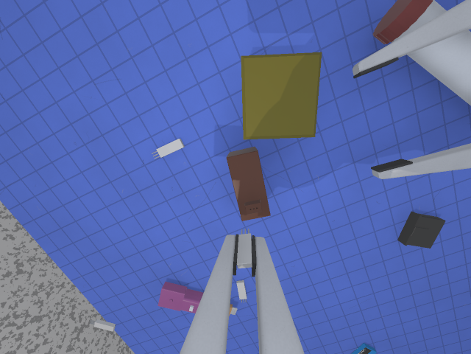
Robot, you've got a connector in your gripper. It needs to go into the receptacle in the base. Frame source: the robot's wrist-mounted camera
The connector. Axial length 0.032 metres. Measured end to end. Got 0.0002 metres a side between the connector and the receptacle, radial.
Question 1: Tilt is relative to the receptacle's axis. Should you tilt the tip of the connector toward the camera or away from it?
away
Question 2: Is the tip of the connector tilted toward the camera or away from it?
toward
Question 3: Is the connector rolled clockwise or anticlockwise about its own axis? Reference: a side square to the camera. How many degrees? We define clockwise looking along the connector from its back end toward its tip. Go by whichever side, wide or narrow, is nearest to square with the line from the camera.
Can't tell exactly from this view: somewhere between 6° anticlockwise and 41° anticlockwise. I'd look again from closer, or from another side.
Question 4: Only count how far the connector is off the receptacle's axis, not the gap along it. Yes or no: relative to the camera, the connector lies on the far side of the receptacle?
Yes
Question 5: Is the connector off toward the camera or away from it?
away
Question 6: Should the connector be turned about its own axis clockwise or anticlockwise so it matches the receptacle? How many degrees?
Unclear from this view: probably between 26° clockwise and 8° anticlockwise. A closer look or another angle would help.
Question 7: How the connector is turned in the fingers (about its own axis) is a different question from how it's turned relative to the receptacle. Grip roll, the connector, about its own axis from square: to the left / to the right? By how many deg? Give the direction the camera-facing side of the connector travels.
Hard to tell from this view: somewhere between 23° left and 12° right. I'd look again from closer, or from another side.
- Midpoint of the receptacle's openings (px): (253, 208)
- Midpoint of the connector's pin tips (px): (245, 229)
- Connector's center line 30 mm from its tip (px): (244, 263)
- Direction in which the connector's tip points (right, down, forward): [0.04, -0.36, 0.93]
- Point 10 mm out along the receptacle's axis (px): (254, 215)
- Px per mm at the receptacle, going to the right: 1.3
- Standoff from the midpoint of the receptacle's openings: 12 mm
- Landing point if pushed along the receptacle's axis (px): (245, 221)
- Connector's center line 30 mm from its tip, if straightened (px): (246, 259)
